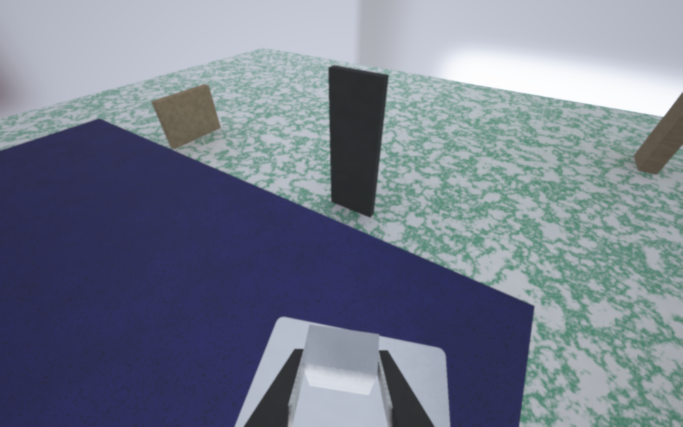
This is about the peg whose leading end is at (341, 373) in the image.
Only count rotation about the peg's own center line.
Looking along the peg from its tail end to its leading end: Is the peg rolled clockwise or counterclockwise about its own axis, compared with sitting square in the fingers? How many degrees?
7.1° clockwise

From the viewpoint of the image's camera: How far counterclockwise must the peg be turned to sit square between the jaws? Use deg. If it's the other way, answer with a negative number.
7.1

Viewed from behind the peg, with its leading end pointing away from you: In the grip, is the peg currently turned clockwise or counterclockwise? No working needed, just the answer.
clockwise
